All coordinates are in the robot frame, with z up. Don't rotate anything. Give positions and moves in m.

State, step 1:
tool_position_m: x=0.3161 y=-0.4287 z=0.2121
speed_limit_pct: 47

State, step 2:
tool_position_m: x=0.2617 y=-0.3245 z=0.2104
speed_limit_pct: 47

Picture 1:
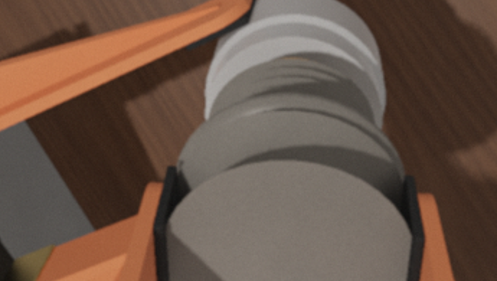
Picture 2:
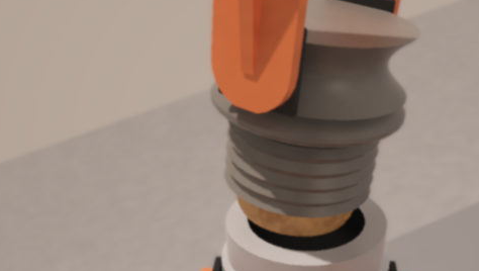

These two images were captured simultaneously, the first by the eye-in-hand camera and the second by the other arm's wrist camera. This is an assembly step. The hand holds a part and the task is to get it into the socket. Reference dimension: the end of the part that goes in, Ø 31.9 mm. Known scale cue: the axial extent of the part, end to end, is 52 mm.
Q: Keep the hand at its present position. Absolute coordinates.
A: x=0.2617 y=-0.3245 z=0.2104
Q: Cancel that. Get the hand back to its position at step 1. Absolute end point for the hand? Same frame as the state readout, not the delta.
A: x=0.3161 y=-0.4287 z=0.2121
